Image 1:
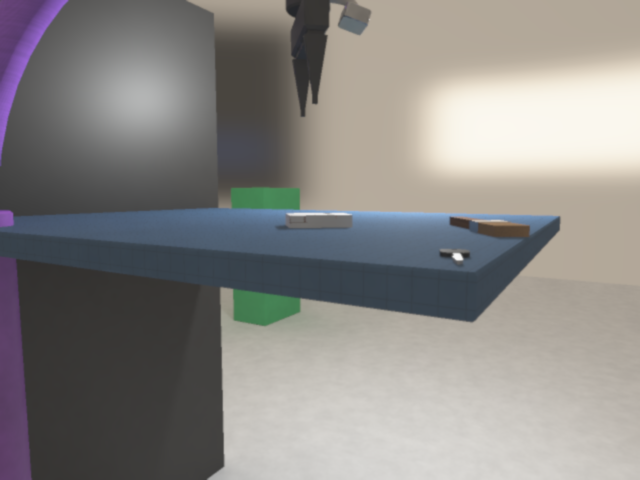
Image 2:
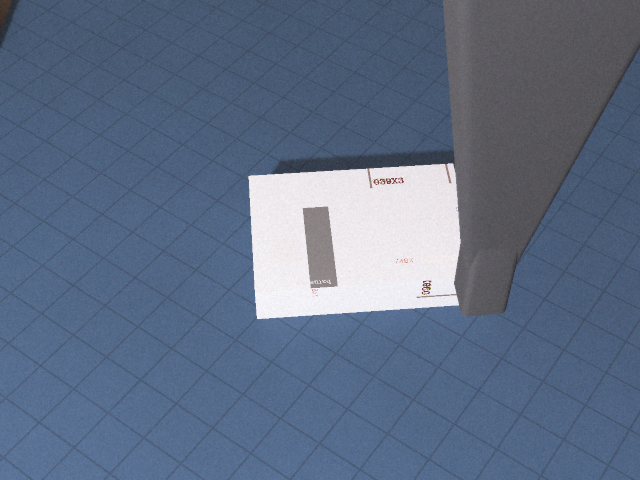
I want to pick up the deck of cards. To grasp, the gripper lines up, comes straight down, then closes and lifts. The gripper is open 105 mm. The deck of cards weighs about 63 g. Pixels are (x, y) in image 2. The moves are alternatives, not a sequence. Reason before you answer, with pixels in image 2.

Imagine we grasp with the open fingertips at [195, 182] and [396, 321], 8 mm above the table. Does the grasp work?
Way in: clear.
The fingers overlap it by 8 mm from their tips.
They meet a corner or a slope.
That's too steep for friction to hold.
Answer: No.

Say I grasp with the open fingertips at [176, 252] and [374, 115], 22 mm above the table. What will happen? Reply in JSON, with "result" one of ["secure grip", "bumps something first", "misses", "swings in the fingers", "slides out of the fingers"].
Way in: clear.
Between the pads: nothing. They close 6 mm short of it.
Answer: {"result": "misses"}

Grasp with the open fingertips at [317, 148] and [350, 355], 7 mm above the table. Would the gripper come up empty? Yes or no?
Way in: clear.
The fingers overlap it by 9 mm from their tips.
Width at the pads: 58 mm
Once gripped, the pads press on it head-on.
Weight: about 63 g
Center of mass: [358, 238], 11 mm horizontally from the middle of where it's gripped
The pads can hold that.
Answer: No

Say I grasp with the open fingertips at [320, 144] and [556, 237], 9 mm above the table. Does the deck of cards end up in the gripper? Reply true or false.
Way in: clear.
The fingers overlap it by 8 mm from their tips.
They meet a corner or a slope.
That's too steep for friction to hold.
Answer: false

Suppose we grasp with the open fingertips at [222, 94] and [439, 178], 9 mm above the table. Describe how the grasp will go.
Way in: a finger hits the deck of cards at [455, 175].
Answer: A finger hits the deck of cards on the way in.

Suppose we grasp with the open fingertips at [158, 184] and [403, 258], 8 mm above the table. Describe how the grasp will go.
Way in: a finger hits the deck of cards at [421, 256].
Answer: A finger hits the deck of cards on the way in.
